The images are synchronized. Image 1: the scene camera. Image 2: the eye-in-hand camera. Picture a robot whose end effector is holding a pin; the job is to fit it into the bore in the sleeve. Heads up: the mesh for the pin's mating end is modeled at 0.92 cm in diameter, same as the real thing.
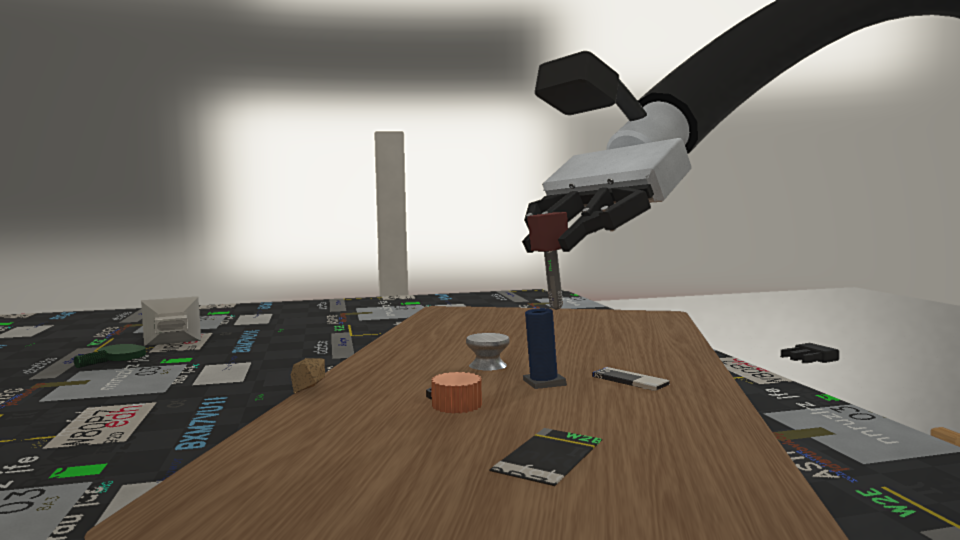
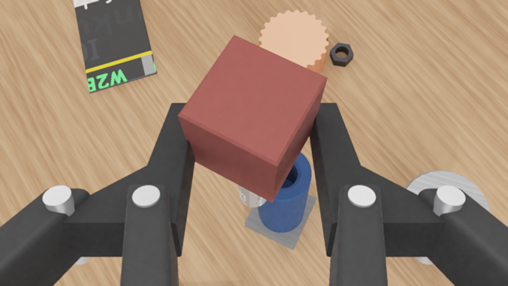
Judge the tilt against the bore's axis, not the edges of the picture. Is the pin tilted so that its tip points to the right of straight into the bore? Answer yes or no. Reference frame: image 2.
no
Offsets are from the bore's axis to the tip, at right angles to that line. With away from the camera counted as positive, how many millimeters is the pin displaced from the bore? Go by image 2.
-7.6 mm
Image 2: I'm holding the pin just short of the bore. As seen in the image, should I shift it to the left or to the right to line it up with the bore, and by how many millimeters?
To the right, 9.5 mm
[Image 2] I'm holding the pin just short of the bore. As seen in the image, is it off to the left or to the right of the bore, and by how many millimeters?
To the left, 9.5 mm
